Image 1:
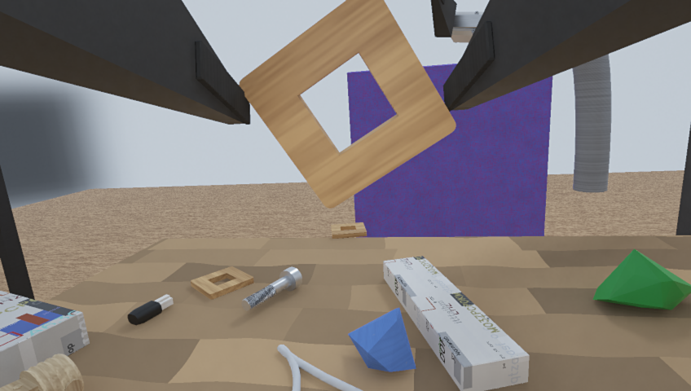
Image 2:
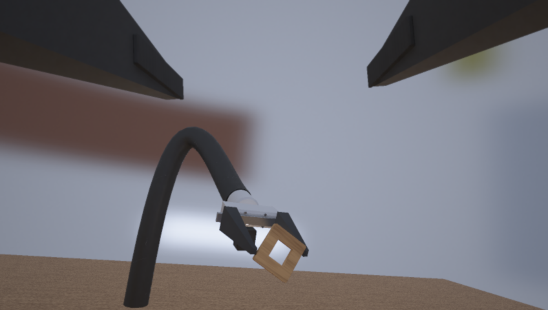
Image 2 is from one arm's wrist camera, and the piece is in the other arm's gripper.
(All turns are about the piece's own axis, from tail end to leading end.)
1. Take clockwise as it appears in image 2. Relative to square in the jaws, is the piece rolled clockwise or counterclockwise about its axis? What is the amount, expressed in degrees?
30° clockwise
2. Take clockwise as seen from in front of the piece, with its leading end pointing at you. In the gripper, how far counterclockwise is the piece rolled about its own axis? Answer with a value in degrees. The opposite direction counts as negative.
-30
